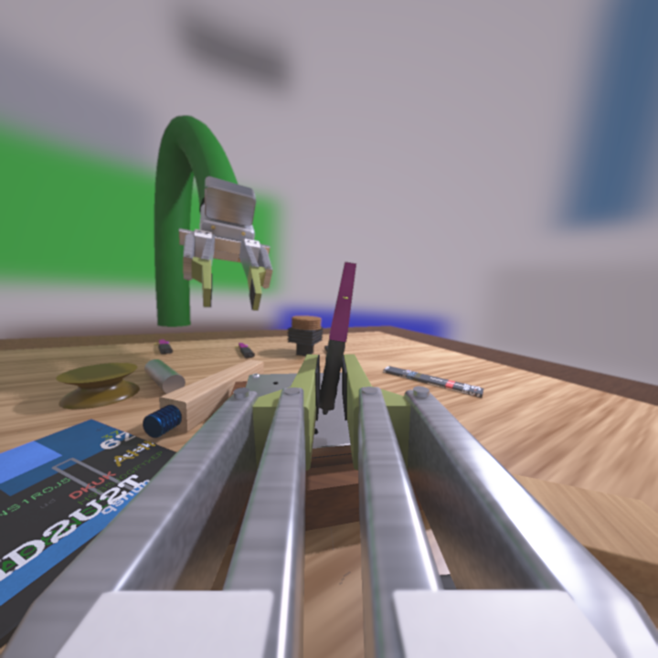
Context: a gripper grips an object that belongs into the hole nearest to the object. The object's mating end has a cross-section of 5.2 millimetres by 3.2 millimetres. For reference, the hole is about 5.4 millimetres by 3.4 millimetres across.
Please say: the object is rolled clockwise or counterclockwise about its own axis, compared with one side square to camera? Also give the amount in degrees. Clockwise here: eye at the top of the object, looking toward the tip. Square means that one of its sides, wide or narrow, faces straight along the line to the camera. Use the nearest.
Hard to tell from this view: probably between 8° clockwise and 31° counterclockwise. I'd look again from closer, or from another side.
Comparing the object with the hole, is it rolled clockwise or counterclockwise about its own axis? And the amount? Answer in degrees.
Hard to tell from this view: probably between 22° clockwise and 17° counterclockwise. I'd look again from closer, or from another side.
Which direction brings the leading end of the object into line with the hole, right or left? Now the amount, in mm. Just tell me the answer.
Left, 4.7 mm
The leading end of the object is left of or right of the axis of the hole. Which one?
Right
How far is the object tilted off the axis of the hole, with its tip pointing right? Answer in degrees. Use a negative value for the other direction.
-6
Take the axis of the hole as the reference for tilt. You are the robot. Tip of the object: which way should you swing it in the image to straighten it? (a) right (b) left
a
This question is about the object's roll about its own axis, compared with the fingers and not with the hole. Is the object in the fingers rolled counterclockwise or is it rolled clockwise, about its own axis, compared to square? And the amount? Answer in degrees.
Can't tell exactly from this view: probably between 13° clockwise and 26° counterclockwise. A closer look or another angle would help.
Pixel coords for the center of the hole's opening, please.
(314, 431)
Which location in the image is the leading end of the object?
(324, 413)
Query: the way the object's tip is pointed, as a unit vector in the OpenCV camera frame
[-0.16, 0.98, 0.15]
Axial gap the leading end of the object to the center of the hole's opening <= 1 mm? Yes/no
No
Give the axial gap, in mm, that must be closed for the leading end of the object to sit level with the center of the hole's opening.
9.5 mm
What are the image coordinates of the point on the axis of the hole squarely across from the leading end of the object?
(315, 413)
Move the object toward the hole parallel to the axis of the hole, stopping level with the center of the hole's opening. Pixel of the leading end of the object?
(323, 430)
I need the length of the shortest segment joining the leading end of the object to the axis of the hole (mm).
4.8 mm
